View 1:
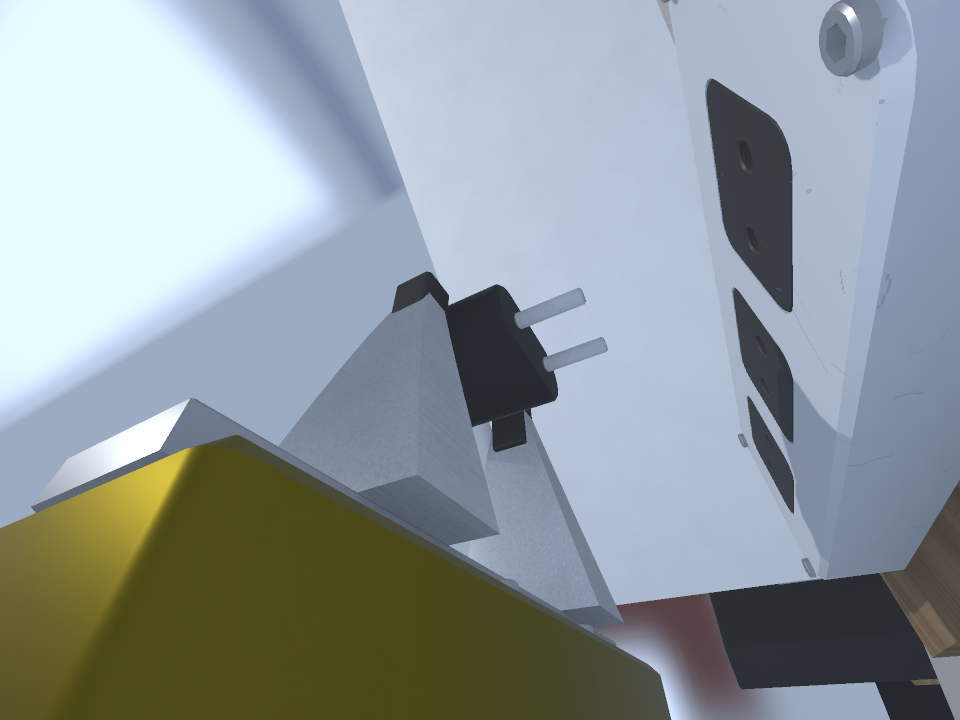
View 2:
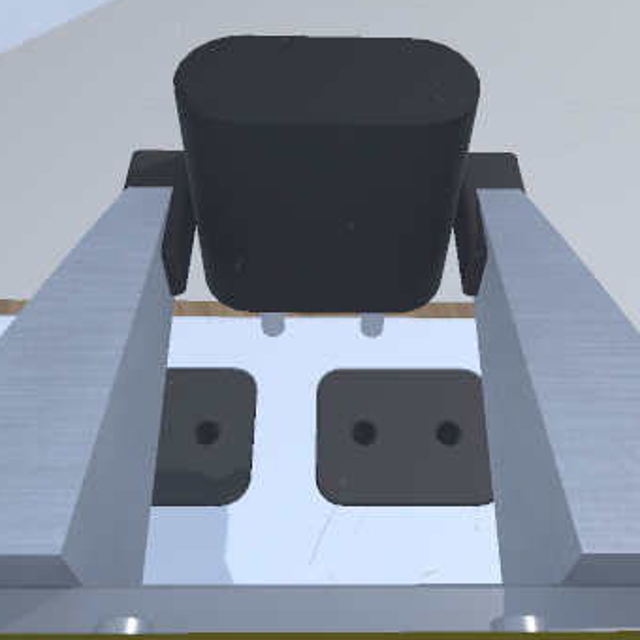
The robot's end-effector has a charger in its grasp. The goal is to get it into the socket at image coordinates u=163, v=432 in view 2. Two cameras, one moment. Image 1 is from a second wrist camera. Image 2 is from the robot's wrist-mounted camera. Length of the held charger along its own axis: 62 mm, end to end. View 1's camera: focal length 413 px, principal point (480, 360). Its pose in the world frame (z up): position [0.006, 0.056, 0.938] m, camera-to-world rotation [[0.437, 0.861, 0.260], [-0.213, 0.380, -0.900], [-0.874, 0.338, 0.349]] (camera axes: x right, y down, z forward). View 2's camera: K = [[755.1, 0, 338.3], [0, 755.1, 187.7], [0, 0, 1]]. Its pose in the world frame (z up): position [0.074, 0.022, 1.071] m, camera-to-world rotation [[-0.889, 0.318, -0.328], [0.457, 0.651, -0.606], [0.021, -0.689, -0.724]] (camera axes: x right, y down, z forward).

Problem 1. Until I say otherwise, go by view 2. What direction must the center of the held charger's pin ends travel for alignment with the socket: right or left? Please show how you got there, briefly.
Tip at (322, 329), socket at (163, 432)
Gap along the axis ≈ 35.6 mm
Pushed straight in, it lands at (321, 415)
Its miss has a component of 159.4 px right
Scale that way ≈ 4.51 px/mm
Offset = 159.4 / 4.51 = 35.3 mm
Answer: Left

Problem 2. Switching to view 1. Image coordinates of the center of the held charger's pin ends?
(595, 320)

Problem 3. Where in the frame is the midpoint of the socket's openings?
(762, 366)

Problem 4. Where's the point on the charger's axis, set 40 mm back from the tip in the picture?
(462, 370)

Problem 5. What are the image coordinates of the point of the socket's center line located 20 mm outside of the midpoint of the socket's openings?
(686, 389)

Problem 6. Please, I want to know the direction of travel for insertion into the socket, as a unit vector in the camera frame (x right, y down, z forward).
[0.87, -0.34, -0.35]

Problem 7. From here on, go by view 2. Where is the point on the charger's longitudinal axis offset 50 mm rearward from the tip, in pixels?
(326, 138)

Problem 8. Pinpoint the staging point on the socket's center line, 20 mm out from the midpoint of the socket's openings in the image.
(148, 387)

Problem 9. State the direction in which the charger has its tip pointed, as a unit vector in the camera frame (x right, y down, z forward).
[-0.03, 0.69, 0.72]

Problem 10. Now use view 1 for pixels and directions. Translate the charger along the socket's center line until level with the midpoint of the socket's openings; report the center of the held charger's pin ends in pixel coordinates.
(746, 263)
